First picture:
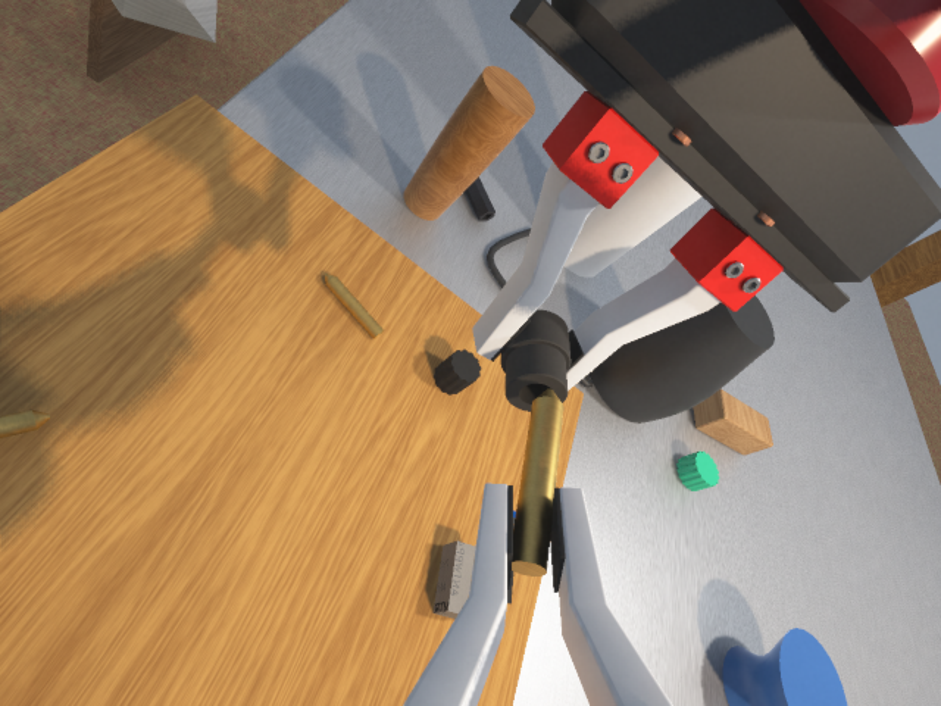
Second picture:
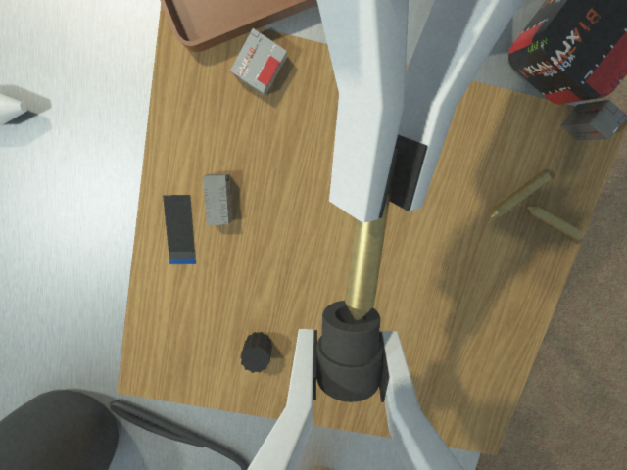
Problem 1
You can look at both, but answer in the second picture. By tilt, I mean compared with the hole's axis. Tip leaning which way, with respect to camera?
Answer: Toward the camera.

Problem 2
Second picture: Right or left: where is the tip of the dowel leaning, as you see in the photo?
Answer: left

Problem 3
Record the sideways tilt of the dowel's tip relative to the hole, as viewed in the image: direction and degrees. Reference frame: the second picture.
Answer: Left, 4°

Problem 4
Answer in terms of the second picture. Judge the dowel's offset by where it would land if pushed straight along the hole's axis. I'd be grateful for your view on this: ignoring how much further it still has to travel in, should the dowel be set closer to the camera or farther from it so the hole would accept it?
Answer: farther

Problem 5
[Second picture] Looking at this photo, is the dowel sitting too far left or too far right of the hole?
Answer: It's sitting too far right.

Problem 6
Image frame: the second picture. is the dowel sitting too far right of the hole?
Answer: yes

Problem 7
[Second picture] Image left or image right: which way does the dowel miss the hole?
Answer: Image right
